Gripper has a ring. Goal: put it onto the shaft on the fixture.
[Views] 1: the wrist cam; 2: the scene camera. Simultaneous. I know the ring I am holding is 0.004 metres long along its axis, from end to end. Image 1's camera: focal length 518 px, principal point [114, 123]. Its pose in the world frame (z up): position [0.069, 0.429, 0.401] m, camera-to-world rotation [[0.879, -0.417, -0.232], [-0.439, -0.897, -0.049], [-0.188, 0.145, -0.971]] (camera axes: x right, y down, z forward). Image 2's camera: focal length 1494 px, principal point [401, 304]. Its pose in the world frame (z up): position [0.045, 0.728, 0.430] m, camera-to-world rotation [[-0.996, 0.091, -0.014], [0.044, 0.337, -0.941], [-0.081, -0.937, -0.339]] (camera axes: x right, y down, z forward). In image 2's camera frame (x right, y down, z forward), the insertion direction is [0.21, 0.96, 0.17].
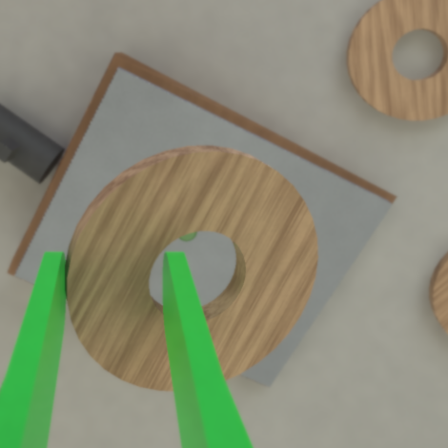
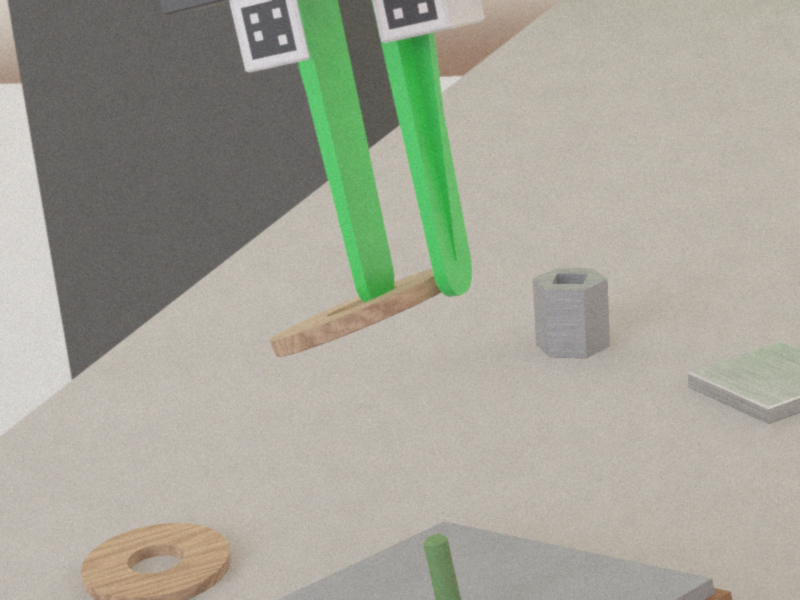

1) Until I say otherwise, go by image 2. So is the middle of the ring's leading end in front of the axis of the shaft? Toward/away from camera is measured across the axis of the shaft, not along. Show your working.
Image 2: leading end at [368, 317], shaft at [434, 537]
Image 1: leading end at [190, 266], shaft at [187, 233]
Let g be the gap along the axis, d the offset away from image 2's camera, and s the offset to the right in image 2
s ≈ -4.2 mm
In image 2 it looks 53.9 mm out along the axis: 0.95 g + 0.33 d = 53.9
In image 1 it looks 6.0 mm out along the axis: 0.45 g + 0.87 d + 0.18 s = 6.0
Solving: g = 65.9 mm, d = -26.3 mm
=> yes
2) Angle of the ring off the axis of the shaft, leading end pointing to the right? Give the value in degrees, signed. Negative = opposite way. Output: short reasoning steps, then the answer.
Leading end at [368, 317]
10 mm back along its center line: [352, 279]
If it were straight, that would be at [359, 277]
The difference has a component of 7.4 px to the left
At about 4.21 px/mm, that's 7.4 / 4.21 = 1.8 mm
Its back end leans asin(1.8 / 10) = 10° that way, so its leading end points to the right
=> 10
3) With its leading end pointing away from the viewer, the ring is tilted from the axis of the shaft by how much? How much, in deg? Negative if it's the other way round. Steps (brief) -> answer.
Leading end at [368, 317]
10 mm back along its center line: [352, 279]
If it were straight, that would be at [359, 277]
The difference has a component of 0.6 px away from the viewer
At about 0.64 px/mm, that's 0.6 / 0.64 = 0.9 mm
Its back end leans asin(0.9 / 10) = 5° that way, so its leading end points toward the viewer
=> -5
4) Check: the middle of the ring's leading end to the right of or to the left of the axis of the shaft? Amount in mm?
left, 4.2 mm
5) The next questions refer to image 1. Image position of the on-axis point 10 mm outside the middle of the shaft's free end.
[191, 247]
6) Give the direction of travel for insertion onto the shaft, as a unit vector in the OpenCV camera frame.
[0.00, -0.24, 0.97]
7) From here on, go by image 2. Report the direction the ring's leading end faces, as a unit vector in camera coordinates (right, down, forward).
[0.38, 0.92, 0.08]
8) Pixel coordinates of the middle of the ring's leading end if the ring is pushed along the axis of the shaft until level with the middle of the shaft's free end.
[426, 576]
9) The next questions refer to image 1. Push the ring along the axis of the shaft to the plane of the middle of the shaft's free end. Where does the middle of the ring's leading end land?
[160, 158]
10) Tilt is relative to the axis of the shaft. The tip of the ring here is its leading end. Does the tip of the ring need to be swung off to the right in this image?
Yes.
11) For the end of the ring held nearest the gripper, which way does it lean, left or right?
right
